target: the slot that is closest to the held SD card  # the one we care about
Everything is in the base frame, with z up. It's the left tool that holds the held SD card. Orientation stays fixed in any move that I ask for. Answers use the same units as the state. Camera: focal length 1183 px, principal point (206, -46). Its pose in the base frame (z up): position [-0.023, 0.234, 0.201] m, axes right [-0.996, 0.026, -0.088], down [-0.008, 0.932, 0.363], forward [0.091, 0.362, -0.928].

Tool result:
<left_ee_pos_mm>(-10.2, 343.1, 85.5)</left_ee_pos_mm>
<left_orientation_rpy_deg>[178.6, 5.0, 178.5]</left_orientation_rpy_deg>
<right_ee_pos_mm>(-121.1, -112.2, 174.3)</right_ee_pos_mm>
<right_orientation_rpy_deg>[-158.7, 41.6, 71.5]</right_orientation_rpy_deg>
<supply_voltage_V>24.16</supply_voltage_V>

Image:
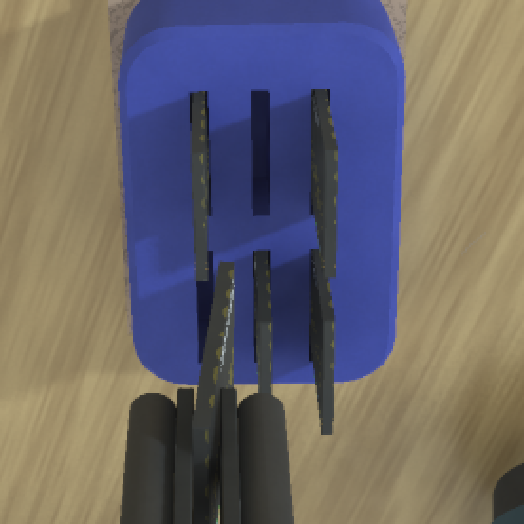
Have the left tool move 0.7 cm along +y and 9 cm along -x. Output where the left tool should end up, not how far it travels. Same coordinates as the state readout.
(-100.2, 350.1, 85.5)
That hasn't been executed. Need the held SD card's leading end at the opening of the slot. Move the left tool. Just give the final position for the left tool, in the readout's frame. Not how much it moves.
(-13.0, 339.7, 42.5)
